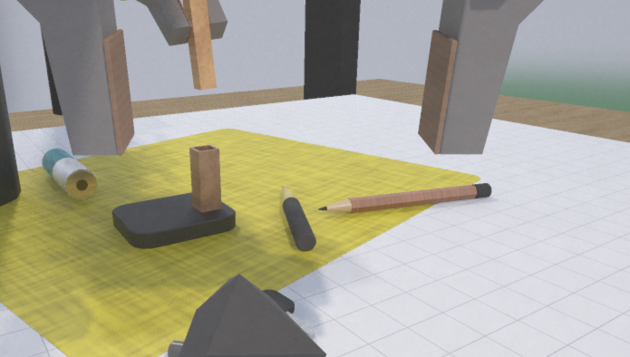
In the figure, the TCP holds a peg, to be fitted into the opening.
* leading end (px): (205, 88)
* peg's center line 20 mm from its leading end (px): (200, 50)
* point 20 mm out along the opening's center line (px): (202, 112)

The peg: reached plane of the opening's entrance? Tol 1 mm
no
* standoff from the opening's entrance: 0.0328 m
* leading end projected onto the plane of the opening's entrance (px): (208, 147)
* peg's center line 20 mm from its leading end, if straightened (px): (203, 49)

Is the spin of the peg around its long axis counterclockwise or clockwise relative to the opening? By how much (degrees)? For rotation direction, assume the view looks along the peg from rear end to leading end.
Unclear from this view: probably between 19 degrees clockwise and 8 degrees counterclockwise. I'd look again from closer, or from another side.

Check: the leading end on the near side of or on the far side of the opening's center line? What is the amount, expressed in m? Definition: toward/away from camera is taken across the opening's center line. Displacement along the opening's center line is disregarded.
Can't tell exactly from this view: probably between 0.0020 m to the near side and 0.0080 m to the far side. I'd look again from closer, or from another side.

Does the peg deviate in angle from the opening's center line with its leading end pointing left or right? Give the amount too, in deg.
right, 5 degrees

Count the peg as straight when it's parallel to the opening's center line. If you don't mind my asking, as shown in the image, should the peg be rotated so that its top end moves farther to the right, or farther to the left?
Its top end should move 5° farther to the right.

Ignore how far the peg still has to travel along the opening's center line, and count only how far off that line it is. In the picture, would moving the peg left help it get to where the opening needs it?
Yes

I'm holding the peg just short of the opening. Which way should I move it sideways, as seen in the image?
Left.

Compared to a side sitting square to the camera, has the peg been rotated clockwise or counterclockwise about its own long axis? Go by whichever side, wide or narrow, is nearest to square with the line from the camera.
counterclockwise
